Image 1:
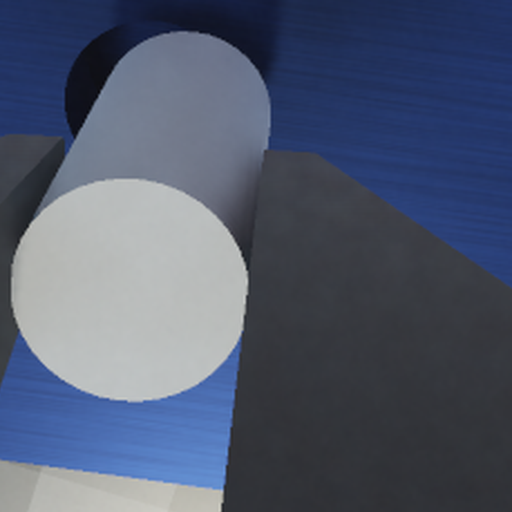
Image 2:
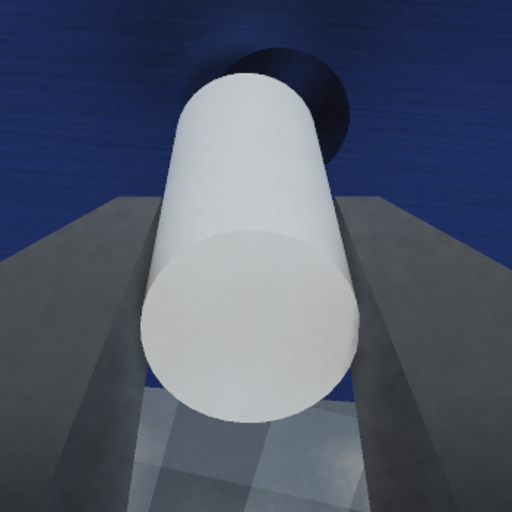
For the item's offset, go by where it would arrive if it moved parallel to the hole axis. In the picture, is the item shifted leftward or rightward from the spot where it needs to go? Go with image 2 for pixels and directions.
It's shifted leftward.
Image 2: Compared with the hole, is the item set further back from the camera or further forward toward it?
Further back
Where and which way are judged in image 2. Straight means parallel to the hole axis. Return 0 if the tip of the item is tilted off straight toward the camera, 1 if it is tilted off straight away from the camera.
0
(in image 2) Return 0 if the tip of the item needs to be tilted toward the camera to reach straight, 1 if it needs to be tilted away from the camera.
1
